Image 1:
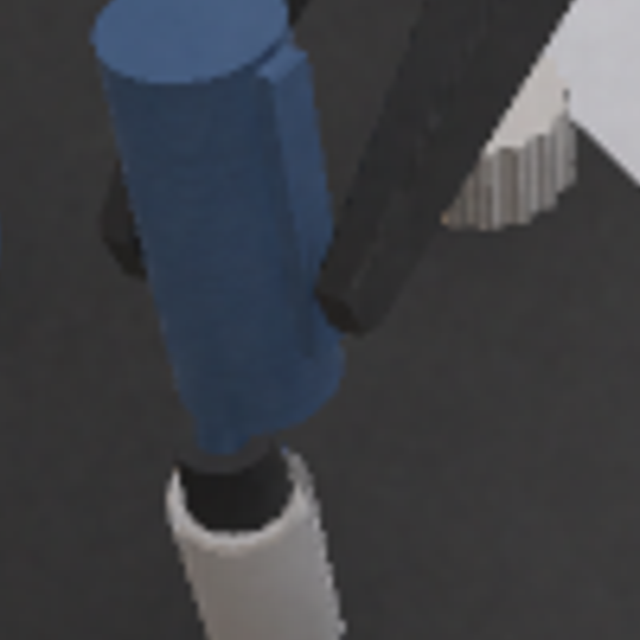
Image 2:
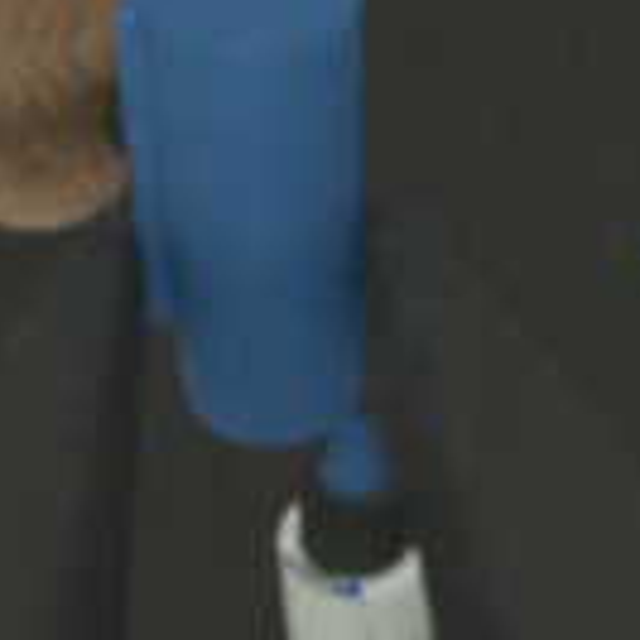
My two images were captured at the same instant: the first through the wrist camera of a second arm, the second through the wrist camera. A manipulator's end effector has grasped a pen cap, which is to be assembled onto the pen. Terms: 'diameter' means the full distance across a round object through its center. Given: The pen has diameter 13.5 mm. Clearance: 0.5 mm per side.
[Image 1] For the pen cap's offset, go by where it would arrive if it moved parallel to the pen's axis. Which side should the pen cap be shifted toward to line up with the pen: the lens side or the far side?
the far side
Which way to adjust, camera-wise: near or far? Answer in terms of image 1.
Far.
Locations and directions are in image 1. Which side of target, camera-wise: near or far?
Near.
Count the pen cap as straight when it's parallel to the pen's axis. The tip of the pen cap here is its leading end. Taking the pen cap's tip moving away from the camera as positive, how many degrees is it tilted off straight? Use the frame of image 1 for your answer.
-2°
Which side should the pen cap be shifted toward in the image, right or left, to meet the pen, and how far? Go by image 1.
Left, 5.5 mm
